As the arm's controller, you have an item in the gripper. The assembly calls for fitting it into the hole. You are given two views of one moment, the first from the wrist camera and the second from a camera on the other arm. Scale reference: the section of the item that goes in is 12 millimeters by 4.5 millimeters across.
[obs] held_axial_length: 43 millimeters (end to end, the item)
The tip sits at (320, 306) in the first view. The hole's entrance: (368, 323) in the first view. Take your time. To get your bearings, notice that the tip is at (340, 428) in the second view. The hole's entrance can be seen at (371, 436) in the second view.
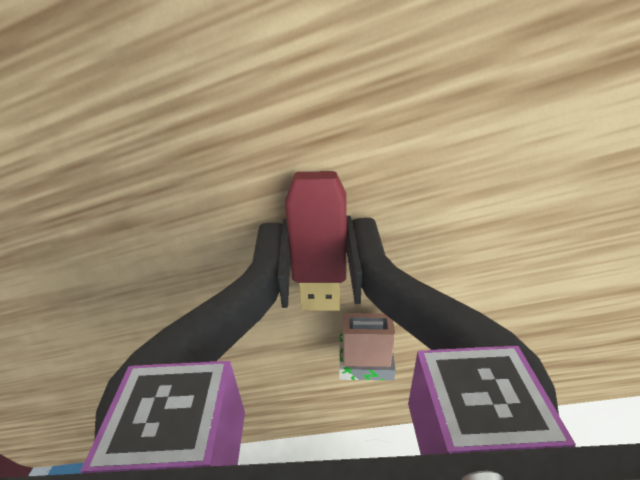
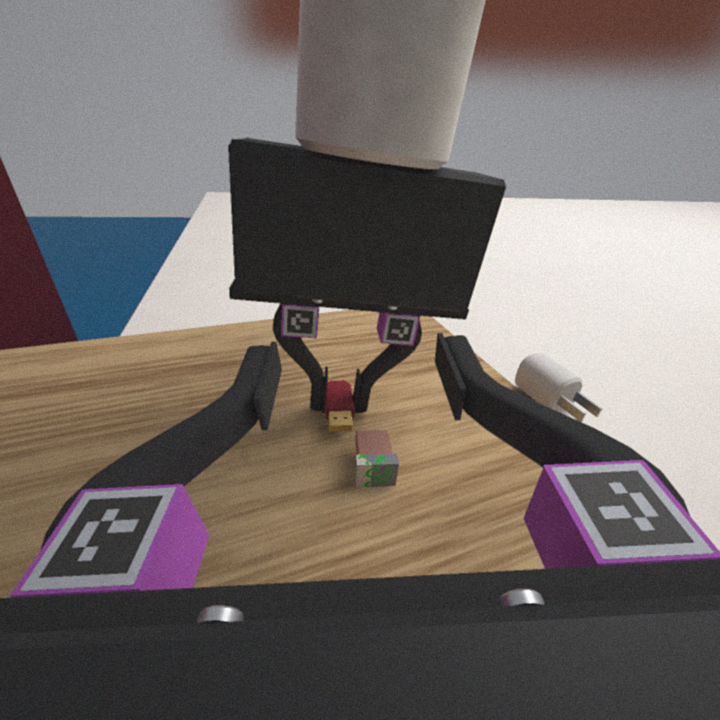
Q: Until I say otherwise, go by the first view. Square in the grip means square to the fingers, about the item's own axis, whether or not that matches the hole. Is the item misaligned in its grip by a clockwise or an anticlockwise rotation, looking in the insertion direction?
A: Clockwise
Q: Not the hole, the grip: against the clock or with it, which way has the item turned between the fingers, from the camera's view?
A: with
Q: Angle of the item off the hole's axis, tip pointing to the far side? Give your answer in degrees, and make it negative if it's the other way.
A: -5
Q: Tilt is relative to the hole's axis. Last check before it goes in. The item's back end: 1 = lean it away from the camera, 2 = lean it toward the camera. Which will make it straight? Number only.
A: 2
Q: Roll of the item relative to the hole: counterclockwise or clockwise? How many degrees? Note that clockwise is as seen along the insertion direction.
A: 0°
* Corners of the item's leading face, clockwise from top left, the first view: (302, 301), (340, 301), (340, 311), (301, 310)
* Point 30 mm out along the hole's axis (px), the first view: (372, 249)
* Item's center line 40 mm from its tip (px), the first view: (315, 187)
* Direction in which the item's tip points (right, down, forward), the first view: [0.03, 0.86, 0.51]
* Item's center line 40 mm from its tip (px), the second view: (337, 387)
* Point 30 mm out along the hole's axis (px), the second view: (365, 398)
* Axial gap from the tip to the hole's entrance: 7 mm
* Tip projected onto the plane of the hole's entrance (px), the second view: (341, 438)
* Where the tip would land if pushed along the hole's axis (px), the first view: (321, 321)
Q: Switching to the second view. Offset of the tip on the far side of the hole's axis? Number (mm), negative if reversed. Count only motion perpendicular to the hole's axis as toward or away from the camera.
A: -1
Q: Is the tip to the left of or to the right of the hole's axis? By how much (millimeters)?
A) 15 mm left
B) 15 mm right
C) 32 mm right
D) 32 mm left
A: A
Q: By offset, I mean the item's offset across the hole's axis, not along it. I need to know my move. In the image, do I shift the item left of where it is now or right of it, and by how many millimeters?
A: Right of it, 15 mm
